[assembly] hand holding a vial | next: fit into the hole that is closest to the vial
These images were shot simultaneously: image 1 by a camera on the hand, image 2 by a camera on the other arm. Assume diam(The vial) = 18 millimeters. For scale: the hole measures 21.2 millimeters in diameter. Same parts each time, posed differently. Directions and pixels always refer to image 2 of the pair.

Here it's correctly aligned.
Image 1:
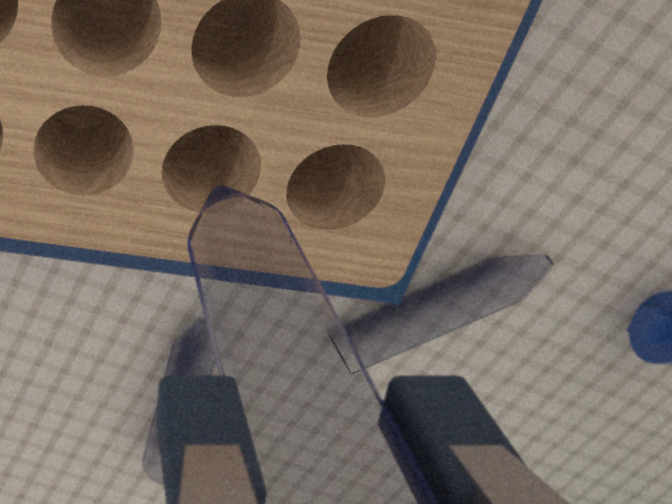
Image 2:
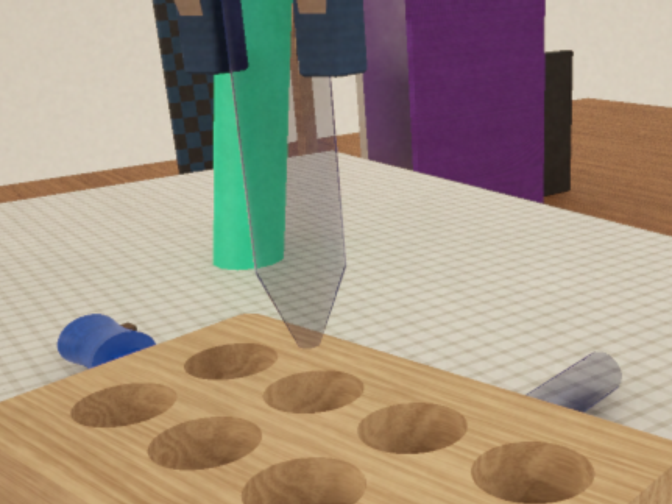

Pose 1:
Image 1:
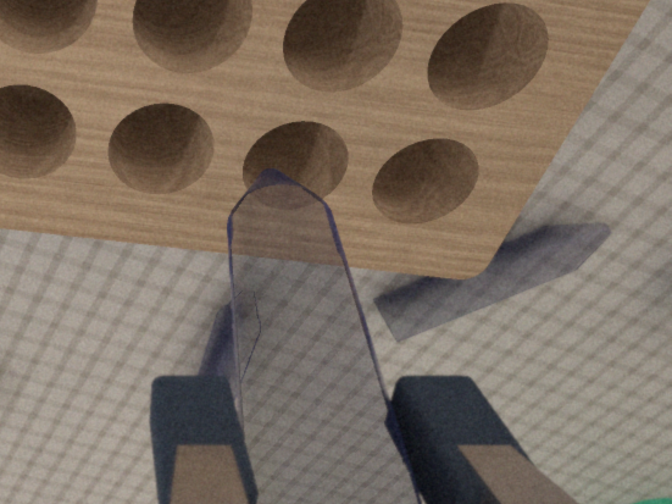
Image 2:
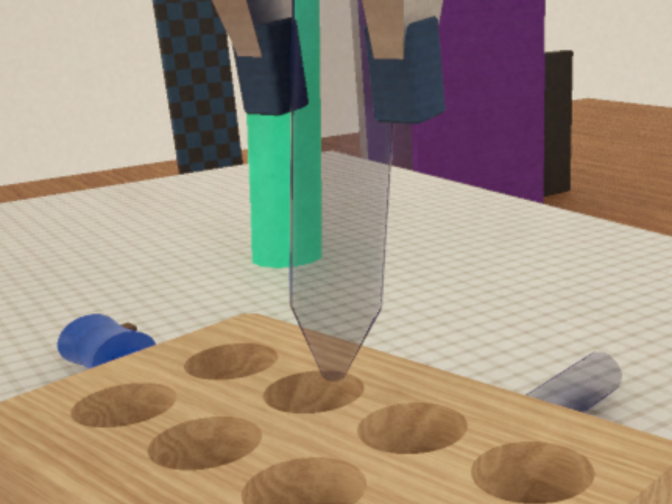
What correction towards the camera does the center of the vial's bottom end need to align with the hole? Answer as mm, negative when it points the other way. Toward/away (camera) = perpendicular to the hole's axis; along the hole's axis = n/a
-5
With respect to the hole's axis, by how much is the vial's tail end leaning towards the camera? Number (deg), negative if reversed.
6
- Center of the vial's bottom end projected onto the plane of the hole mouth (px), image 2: [335, 398]
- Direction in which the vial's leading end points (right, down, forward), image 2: [-0.08, 0.87, 0.49]
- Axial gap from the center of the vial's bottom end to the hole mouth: 5 mm

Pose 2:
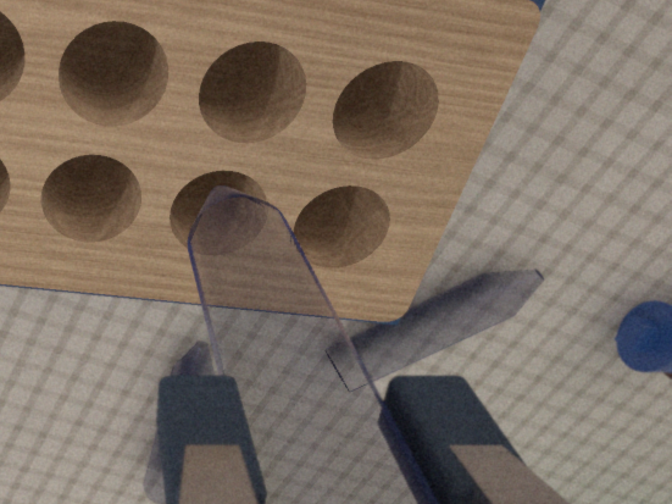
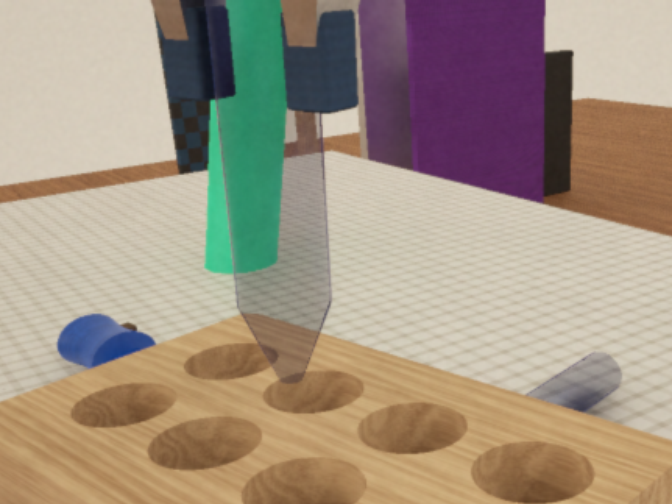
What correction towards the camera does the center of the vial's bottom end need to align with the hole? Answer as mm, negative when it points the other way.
-8
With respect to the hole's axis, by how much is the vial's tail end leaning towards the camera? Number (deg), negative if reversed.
1
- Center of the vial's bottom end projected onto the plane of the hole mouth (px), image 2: [294, 409]
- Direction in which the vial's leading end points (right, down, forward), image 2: [0.01, 0.91, 0.42]
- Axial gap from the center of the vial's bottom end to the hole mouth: 7 mm
